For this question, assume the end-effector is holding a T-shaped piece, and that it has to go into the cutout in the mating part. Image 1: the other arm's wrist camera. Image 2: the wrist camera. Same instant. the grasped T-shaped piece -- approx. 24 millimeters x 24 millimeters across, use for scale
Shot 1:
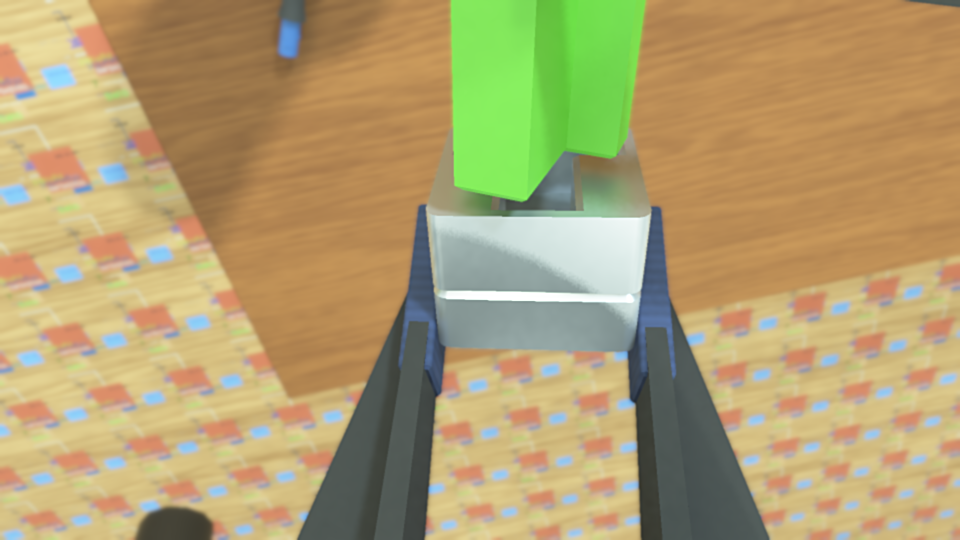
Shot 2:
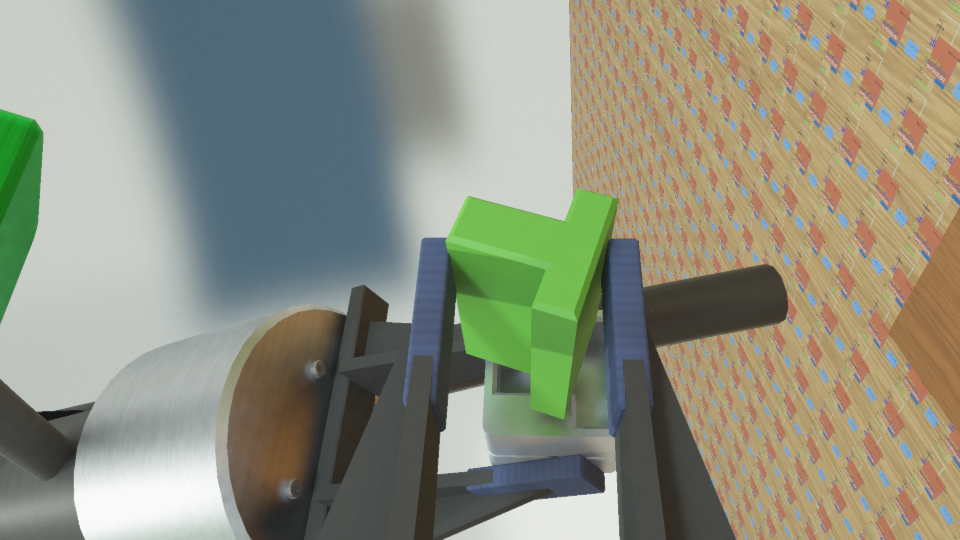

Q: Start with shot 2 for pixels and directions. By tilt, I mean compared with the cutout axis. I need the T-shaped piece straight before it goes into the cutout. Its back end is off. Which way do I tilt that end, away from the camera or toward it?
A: Away from the camera.
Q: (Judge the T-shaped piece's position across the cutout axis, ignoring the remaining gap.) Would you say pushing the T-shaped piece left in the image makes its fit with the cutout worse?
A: Yes
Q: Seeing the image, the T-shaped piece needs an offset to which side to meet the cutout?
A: The right
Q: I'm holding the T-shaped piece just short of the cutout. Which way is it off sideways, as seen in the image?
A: Left.
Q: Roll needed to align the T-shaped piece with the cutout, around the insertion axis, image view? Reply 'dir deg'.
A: ccw 18
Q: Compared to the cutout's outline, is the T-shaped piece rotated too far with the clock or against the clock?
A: with
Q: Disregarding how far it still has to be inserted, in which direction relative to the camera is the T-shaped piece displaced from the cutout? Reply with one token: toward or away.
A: away
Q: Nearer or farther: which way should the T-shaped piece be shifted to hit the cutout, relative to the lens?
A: Nearer
